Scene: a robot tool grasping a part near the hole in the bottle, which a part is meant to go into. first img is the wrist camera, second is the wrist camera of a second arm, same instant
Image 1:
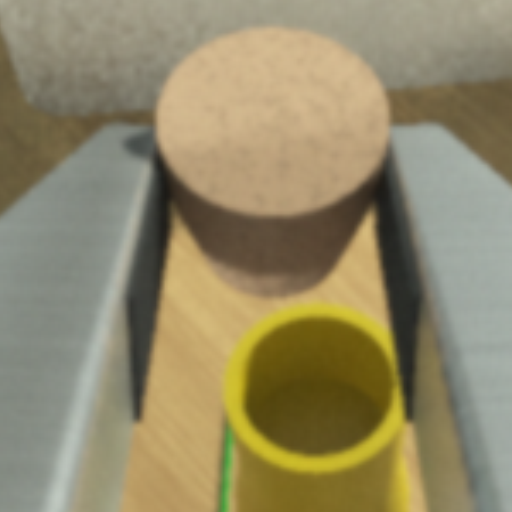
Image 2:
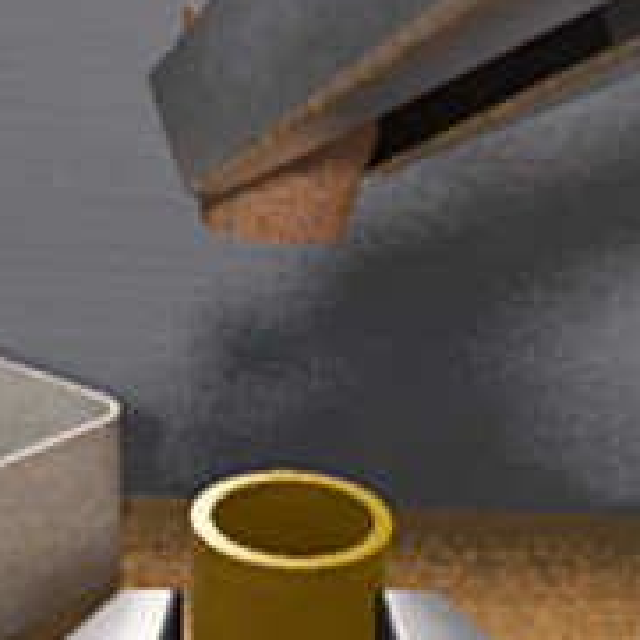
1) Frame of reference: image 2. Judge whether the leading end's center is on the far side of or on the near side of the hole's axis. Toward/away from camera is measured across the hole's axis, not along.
near side
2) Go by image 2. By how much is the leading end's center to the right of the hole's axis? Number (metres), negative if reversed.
-0.0045
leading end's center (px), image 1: [273, 234]
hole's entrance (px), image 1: [316, 384]
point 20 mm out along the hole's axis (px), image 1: [314, 328]
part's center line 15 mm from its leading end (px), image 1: [273, 167]
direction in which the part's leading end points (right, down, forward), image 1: [0.00, 0.67, 0.74]
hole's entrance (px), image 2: [292, 516]
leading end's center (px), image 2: [273, 226]
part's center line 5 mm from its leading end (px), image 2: [276, 186]
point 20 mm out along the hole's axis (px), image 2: [299, 388]
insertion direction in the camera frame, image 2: [-0.05, 0.90, 0.43]
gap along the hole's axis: 0.0429 m
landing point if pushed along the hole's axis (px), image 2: [260, 521]
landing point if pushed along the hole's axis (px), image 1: [287, 373]
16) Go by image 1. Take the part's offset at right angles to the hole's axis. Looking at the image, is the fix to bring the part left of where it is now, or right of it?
The fix is to bring it right.
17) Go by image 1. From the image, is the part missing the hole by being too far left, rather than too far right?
Yes
